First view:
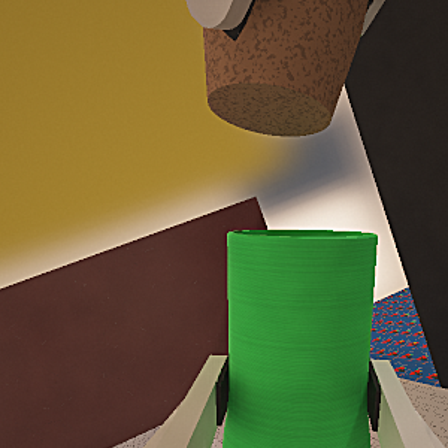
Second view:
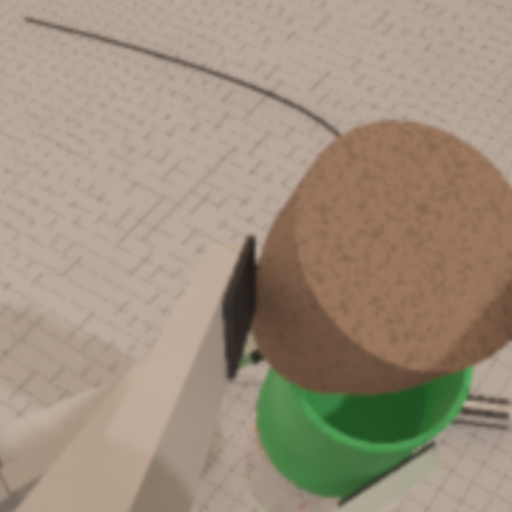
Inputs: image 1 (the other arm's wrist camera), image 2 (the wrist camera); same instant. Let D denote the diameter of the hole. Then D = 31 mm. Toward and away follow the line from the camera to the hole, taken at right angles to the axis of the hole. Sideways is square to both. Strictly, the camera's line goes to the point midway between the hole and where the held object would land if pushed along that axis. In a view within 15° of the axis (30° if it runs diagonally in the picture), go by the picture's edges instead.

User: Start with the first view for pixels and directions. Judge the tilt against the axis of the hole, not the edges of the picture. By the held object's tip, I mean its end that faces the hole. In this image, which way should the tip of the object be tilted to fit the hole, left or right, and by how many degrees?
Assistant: Right, 7 degrees

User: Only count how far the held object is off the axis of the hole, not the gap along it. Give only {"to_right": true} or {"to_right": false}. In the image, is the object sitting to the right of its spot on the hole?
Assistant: {"to_right": false}

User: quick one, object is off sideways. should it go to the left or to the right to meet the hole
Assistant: to the right

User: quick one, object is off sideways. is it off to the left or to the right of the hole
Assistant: to the left

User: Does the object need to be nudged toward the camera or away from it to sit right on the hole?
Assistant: Away from it

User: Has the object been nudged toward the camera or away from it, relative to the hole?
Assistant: Toward it

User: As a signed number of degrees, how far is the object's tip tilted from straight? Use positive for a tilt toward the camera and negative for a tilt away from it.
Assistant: +12°
